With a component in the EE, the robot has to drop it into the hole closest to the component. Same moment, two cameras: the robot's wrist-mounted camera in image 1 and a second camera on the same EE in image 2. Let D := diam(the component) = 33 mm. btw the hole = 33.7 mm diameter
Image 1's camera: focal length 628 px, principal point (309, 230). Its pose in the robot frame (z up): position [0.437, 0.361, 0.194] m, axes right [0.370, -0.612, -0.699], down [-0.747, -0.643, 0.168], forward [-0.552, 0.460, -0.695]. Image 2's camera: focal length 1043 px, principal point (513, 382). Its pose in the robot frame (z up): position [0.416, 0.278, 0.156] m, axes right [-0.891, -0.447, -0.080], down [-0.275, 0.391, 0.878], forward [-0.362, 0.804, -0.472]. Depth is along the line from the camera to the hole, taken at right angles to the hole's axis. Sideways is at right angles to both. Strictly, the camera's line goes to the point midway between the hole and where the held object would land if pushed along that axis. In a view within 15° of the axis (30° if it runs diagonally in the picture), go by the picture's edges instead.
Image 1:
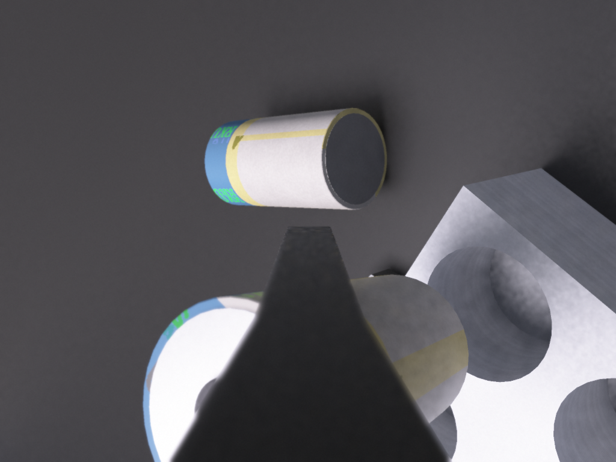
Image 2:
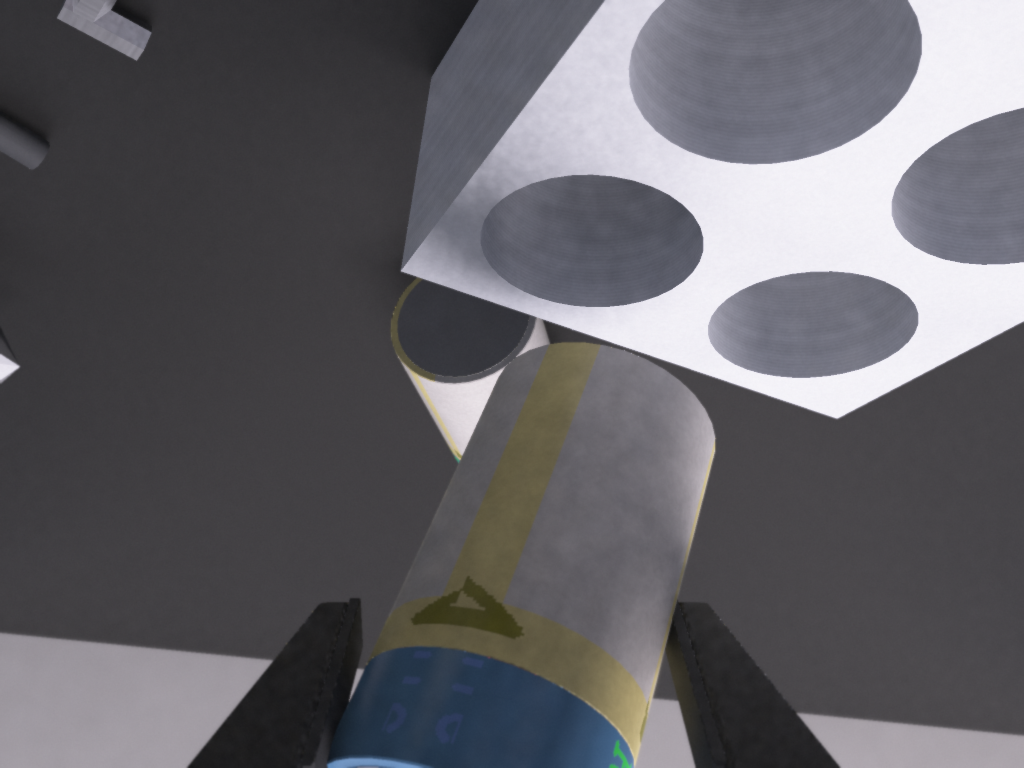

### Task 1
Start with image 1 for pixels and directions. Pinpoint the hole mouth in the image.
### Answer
(483, 314)

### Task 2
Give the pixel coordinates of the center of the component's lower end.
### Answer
(394, 349)

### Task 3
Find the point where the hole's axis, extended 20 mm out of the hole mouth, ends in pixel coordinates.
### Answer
(437, 338)

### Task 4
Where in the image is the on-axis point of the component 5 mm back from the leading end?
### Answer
(386, 352)

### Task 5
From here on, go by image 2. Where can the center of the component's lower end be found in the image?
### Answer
(602, 424)

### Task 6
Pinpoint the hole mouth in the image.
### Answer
(590, 247)

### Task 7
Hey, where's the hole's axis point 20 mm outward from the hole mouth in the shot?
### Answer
(584, 361)

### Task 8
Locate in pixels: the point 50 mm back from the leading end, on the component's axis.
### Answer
(489, 742)

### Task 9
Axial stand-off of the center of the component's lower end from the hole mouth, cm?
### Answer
2.64 cm

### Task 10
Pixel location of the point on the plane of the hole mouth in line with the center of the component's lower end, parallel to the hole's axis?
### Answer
(608, 273)

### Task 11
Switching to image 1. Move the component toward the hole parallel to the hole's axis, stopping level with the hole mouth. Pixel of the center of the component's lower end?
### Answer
(458, 317)

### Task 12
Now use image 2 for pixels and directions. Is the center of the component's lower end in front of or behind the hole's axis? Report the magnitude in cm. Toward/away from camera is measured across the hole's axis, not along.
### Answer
behind, 0.68 cm

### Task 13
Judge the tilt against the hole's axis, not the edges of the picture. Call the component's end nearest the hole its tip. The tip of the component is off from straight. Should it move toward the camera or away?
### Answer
toward

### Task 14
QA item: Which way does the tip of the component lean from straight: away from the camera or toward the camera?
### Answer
The tip leans 14.3° away from the camera.

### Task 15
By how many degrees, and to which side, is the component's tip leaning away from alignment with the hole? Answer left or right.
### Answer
13.1 degrees, right

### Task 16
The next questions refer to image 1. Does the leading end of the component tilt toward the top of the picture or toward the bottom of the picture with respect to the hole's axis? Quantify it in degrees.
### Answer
down, 1.1°
